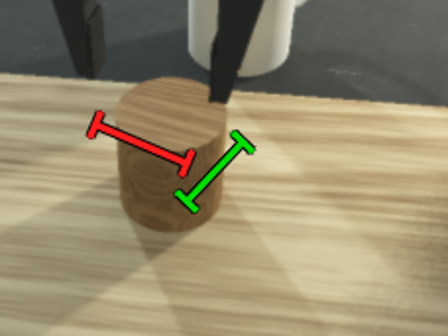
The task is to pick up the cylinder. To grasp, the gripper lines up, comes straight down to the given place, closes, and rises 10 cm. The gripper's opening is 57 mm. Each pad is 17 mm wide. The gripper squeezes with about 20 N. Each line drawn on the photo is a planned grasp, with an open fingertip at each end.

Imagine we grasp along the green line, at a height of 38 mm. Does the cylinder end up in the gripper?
No
